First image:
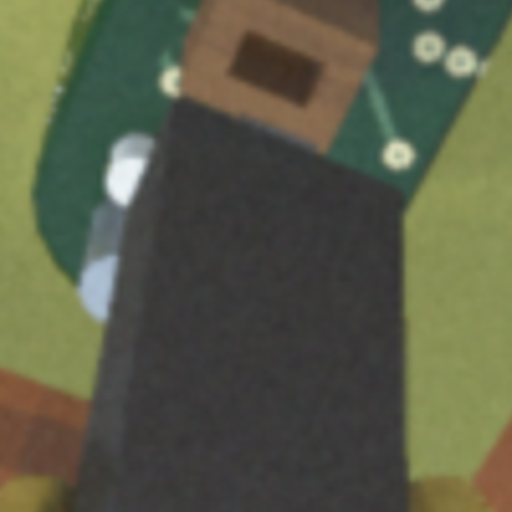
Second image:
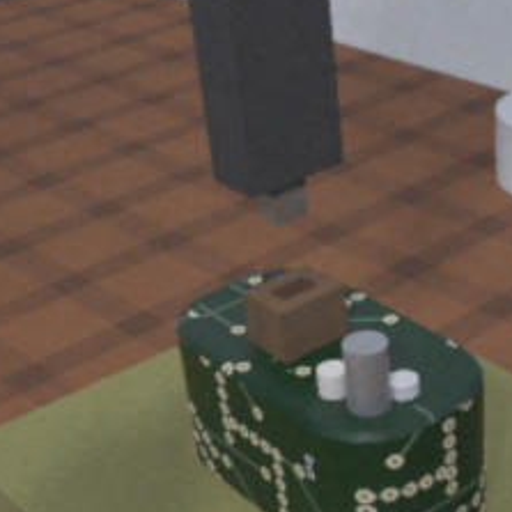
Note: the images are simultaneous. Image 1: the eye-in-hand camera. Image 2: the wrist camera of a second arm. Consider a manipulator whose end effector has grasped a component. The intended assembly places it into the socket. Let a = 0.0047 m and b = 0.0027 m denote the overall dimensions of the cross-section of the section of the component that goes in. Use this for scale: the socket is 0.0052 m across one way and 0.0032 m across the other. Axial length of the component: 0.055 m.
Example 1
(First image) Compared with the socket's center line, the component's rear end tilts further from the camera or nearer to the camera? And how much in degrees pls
0.0°
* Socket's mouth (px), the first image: (276, 69)
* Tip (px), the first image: (269, 147)
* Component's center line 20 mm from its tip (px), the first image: (252, 346)
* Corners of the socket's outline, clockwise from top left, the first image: (246, 28), (328, 64), (306, 109), (225, 74)
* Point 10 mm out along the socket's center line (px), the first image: (270, 151)
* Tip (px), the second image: (284, 216)
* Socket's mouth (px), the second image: (293, 288)
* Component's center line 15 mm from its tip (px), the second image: (270, 92)
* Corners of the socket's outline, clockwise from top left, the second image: (267, 291), (302, 276), (318, 285), (283, 301)
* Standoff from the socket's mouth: 0.0095 m
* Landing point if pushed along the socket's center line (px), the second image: (293, 289)
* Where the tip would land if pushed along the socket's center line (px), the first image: (275, 69)
